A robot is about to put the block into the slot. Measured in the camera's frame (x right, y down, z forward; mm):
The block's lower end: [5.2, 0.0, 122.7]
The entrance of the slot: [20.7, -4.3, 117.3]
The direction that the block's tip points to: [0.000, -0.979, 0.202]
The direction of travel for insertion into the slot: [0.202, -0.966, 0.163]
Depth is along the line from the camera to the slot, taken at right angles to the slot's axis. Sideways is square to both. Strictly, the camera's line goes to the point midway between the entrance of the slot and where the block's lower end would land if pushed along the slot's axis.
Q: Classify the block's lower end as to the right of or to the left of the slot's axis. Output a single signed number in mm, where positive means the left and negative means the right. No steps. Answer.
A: 14.9
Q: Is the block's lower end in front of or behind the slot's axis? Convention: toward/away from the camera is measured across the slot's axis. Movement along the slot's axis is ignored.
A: Behind
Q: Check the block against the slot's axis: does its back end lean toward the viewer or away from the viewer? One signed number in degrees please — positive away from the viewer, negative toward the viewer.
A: -1
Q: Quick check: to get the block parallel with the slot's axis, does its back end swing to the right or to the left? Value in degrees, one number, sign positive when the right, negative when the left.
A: -12
